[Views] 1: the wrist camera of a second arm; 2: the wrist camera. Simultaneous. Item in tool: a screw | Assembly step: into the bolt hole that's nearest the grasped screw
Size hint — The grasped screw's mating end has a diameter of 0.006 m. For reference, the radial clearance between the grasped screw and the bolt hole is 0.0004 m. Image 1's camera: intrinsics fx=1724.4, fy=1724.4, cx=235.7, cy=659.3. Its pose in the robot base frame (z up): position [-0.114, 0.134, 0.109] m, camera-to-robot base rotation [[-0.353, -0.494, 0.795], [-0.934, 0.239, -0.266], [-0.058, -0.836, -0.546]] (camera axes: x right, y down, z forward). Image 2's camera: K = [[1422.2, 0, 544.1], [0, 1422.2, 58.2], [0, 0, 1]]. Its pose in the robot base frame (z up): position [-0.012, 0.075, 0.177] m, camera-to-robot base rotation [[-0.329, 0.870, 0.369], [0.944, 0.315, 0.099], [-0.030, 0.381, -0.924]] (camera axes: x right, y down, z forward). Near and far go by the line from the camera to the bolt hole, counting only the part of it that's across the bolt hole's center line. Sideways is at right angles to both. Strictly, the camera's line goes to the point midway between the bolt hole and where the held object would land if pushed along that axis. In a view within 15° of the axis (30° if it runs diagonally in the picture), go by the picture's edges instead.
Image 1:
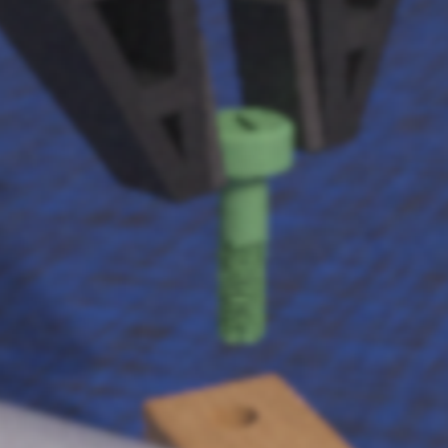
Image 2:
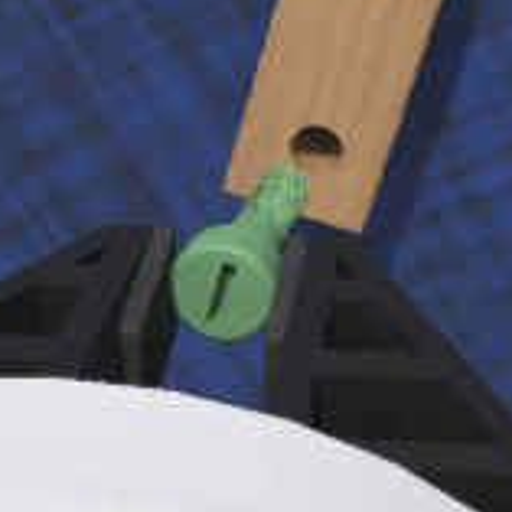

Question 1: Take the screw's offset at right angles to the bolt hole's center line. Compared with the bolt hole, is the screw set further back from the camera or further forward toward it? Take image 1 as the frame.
Further back
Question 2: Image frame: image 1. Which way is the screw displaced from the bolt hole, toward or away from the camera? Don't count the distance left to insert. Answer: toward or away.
away
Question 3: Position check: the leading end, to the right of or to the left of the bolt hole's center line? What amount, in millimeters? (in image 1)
2 mm right
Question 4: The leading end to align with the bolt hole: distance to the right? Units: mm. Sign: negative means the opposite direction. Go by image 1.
-2
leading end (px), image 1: (240, 334)
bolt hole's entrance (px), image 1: (232, 417)
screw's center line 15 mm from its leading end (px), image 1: (241, 214)
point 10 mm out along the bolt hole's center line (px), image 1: (227, 342)
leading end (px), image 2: (285, 186)
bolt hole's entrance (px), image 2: (316, 150)
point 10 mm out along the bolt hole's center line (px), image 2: (301, 187)
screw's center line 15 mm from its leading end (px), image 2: (250, 245)
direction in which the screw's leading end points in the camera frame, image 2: [0.09, -0.35, 0.93]
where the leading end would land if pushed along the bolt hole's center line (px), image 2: (302, 147)
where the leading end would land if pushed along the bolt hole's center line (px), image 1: (245, 413)
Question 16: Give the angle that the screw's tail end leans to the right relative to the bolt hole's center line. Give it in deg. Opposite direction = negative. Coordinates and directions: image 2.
-4
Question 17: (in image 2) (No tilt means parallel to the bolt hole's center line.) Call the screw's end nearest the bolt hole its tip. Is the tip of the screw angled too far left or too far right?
Too far right
